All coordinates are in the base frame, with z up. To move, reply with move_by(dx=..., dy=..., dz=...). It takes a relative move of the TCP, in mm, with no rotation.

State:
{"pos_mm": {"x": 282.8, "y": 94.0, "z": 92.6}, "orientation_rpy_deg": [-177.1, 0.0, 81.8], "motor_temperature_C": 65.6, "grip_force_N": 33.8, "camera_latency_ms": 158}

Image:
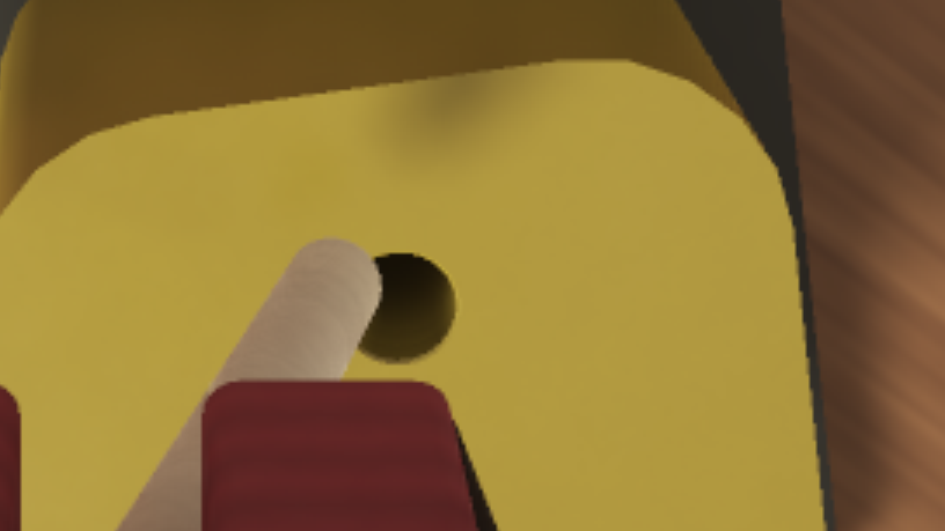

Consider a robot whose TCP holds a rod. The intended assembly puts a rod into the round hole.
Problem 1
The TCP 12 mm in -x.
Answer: move_by(dx=-12.0, dy=0.0, dz=0.0)
